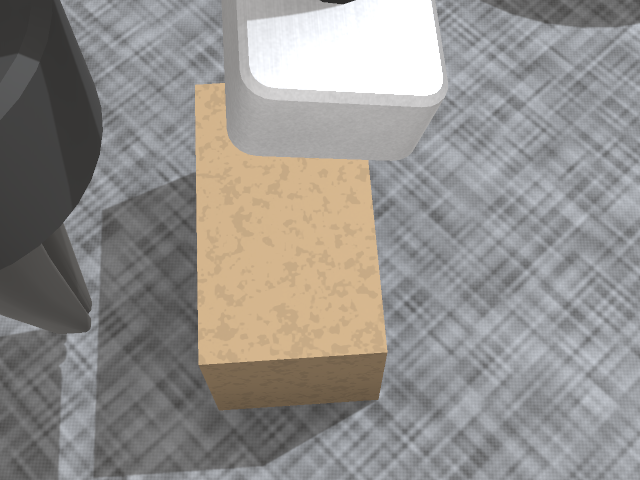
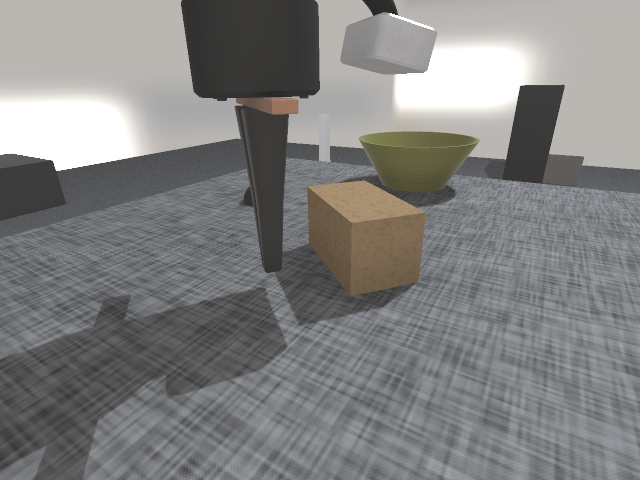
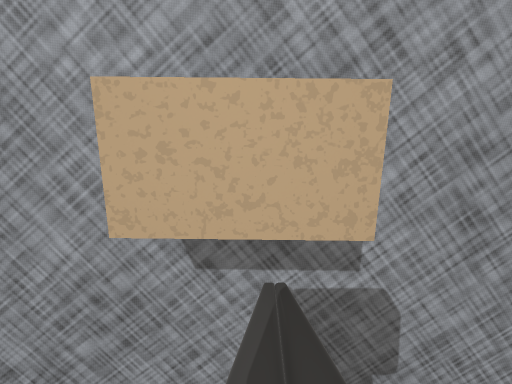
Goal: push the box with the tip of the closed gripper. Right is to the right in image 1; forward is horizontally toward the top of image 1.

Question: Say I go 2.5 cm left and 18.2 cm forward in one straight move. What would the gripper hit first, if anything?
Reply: Nothing
